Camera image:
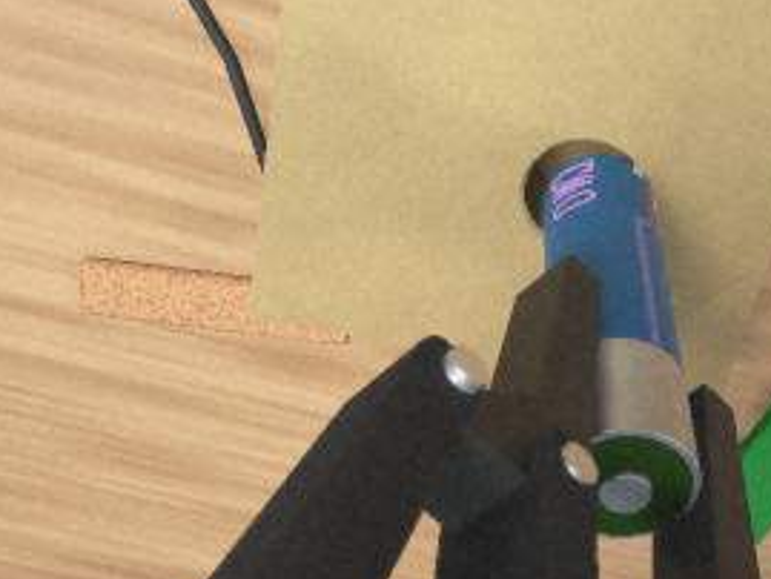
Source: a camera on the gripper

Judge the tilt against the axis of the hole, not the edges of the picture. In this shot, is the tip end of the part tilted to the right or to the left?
It's tilted to the left.
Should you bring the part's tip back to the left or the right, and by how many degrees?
The right, 3°
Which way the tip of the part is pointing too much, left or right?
It points too much to the left.
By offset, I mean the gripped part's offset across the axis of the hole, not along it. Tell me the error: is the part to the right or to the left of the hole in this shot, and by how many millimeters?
To the right, 2.5 millimeters
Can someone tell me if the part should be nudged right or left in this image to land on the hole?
It should be nudged left.
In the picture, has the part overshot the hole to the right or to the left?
It has overshot to the right.
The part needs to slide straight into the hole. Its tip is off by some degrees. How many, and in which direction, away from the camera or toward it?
4 degrees, toward the camera.
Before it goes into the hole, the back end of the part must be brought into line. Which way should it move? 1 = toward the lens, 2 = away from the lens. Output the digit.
1
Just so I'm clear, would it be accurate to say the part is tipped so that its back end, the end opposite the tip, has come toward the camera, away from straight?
No
